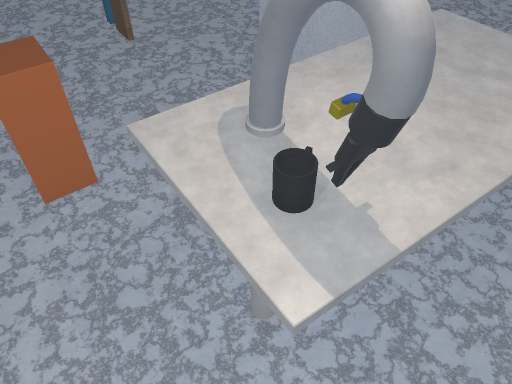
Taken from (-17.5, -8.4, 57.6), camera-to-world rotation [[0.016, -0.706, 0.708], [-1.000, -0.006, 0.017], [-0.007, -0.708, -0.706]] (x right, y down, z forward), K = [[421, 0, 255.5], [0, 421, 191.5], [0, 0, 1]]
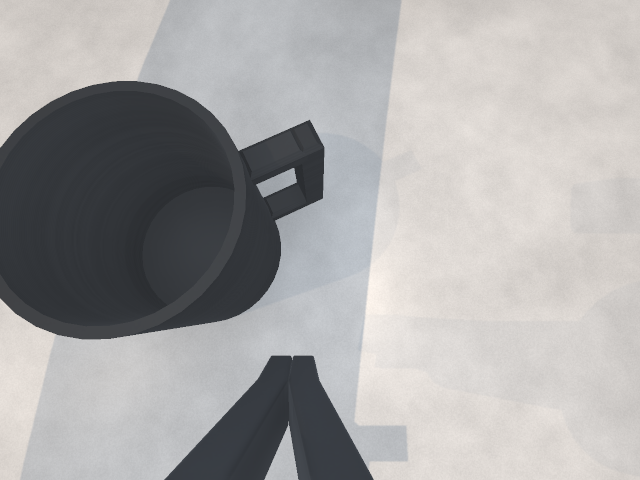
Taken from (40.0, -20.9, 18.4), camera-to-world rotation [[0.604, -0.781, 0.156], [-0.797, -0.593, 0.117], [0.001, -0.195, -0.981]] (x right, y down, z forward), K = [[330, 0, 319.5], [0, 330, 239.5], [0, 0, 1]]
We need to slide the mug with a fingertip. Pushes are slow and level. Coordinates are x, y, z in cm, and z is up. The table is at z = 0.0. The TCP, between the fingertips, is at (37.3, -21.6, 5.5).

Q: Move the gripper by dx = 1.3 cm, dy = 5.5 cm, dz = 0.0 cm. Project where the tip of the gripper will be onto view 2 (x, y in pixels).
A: (202, 258)

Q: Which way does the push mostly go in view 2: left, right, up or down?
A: up

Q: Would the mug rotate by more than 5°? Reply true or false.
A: false

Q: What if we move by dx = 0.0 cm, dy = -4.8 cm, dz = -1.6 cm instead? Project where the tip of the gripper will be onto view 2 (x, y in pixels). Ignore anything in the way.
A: (390, 446)

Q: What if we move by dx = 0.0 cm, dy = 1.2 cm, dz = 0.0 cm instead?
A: (267, 357)

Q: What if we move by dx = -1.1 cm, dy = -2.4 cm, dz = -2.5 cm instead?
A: (325, 422)

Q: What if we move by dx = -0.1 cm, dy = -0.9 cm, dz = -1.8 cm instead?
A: (311, 385)
